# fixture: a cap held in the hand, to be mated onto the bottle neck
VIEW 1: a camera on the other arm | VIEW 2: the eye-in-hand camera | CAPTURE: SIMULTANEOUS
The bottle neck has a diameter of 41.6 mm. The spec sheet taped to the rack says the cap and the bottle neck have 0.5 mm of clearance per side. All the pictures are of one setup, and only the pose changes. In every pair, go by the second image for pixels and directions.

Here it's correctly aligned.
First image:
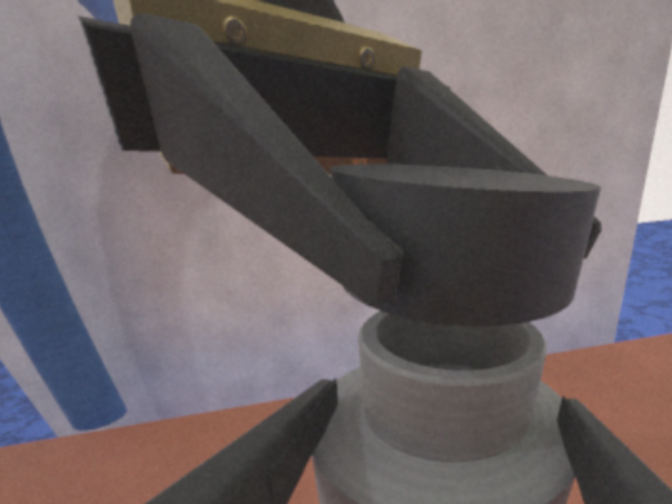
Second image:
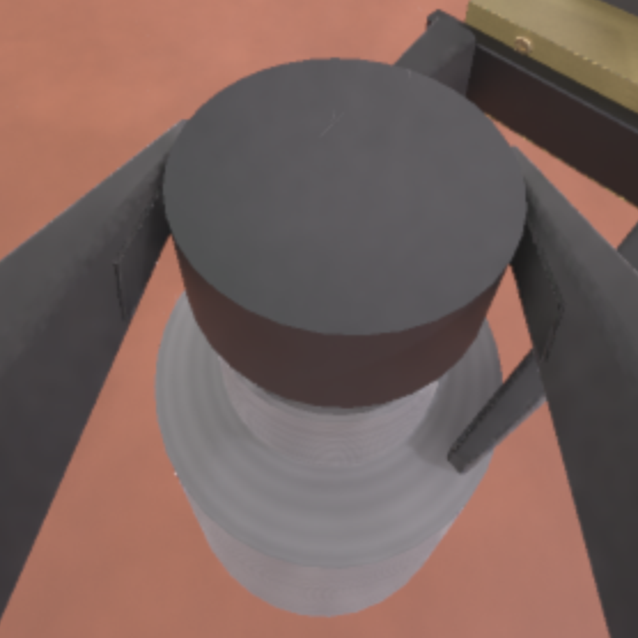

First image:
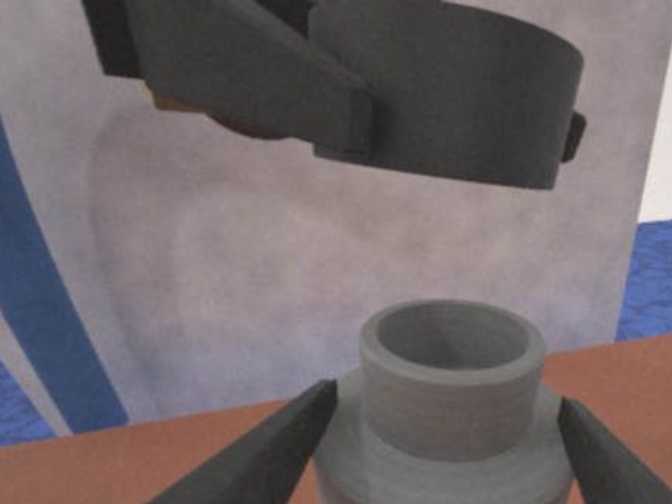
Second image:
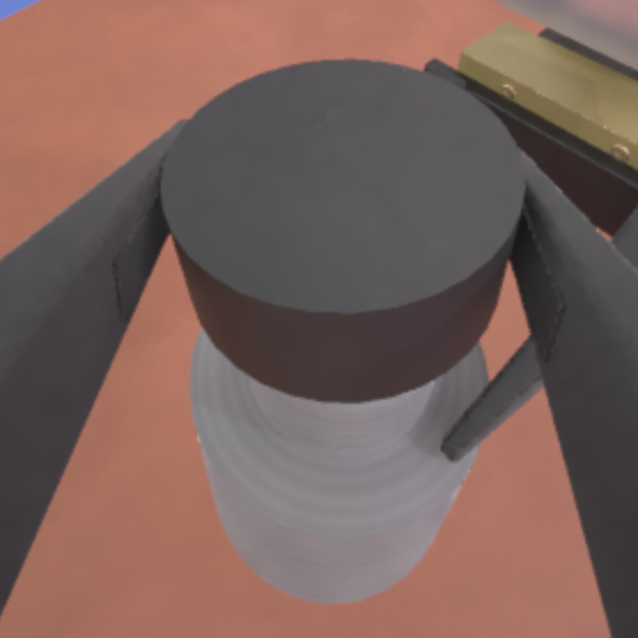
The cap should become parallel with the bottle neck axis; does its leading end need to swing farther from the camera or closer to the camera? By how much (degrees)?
farther, 1°
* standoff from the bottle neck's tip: 30 mm

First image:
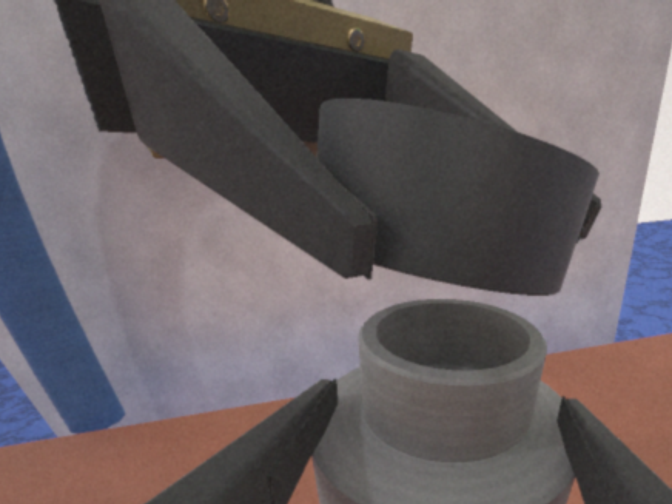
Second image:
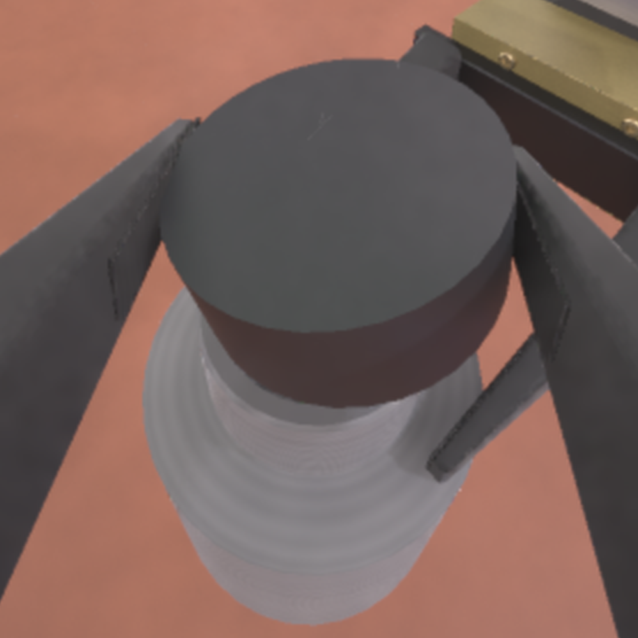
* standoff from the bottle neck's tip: 16 mm

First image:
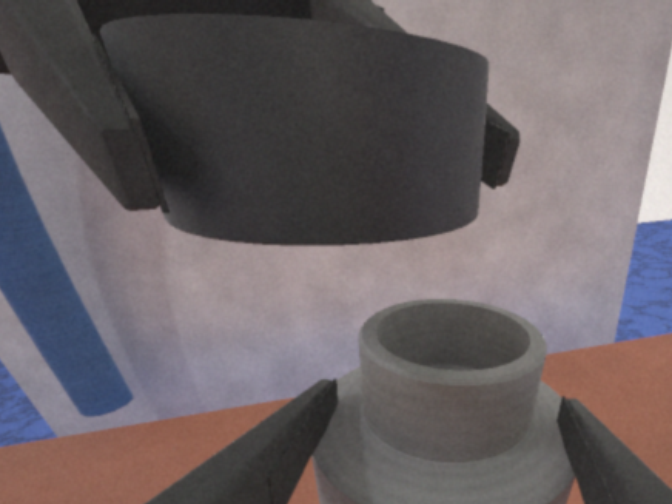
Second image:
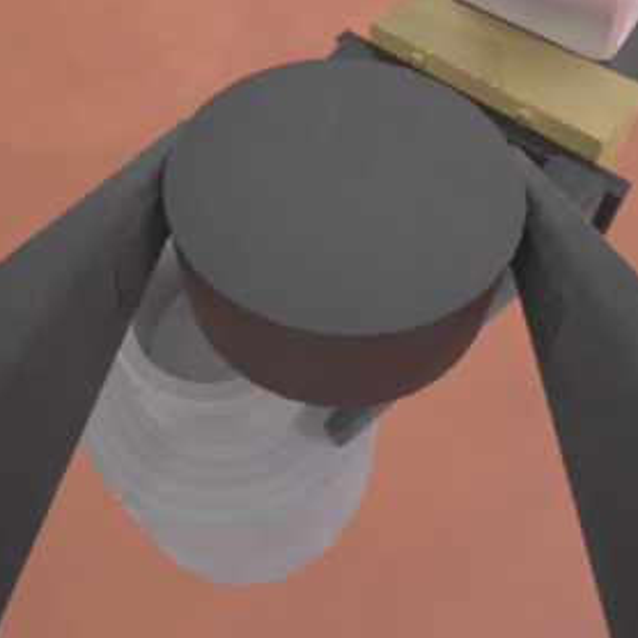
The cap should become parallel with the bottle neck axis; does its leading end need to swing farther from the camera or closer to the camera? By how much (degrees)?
0°
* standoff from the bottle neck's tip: 25 mm

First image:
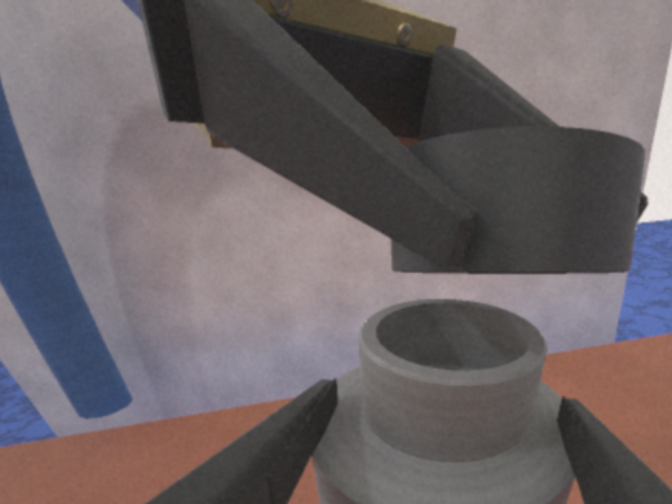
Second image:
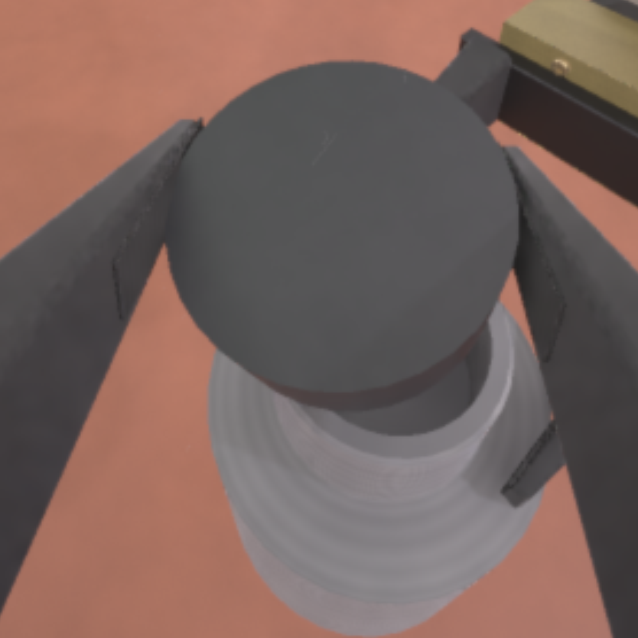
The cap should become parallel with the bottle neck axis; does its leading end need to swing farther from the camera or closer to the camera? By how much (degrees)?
closer, 15°
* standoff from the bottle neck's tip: 14 mm

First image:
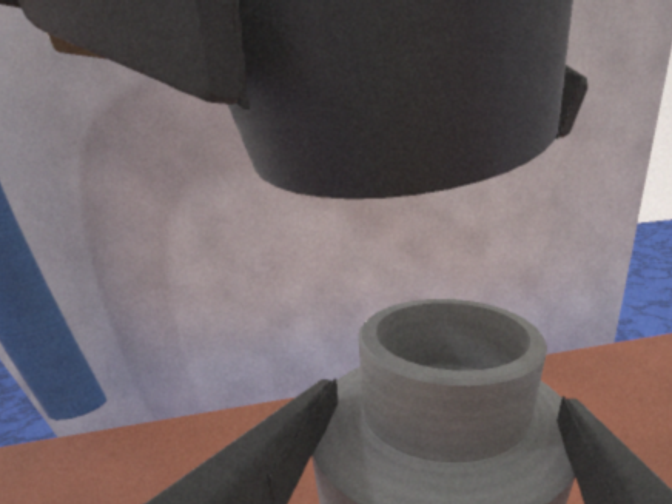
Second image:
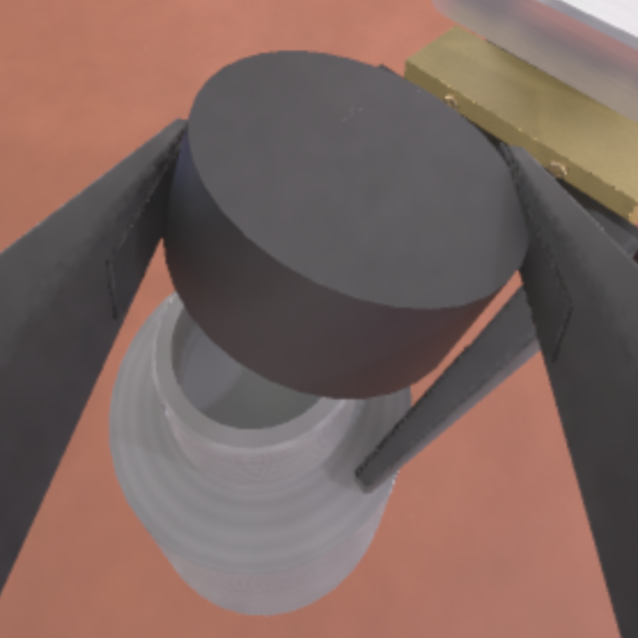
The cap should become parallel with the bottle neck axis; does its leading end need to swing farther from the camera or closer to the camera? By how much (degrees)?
farther, 5°
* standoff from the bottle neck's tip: 36 mm
